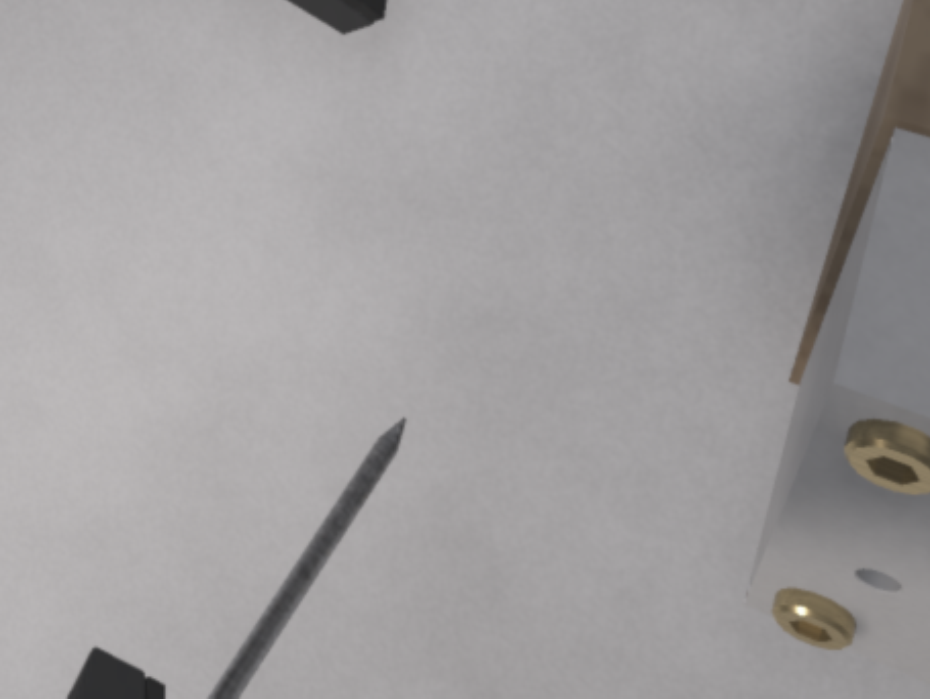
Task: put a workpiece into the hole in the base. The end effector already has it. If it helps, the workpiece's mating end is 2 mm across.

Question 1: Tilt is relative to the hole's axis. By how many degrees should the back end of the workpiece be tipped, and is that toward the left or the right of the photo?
8.4°, toward the right.
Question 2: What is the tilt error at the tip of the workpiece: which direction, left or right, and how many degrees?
Right, 8.4°
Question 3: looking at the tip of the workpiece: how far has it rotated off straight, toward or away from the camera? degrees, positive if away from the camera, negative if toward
+3.5°
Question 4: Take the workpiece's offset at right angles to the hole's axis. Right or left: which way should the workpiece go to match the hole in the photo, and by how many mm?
Right, 39.7 mm
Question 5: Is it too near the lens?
Yes
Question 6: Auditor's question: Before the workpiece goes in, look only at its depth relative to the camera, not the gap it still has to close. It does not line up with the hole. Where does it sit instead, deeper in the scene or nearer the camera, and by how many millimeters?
Nearer the camera, 8.5 mm
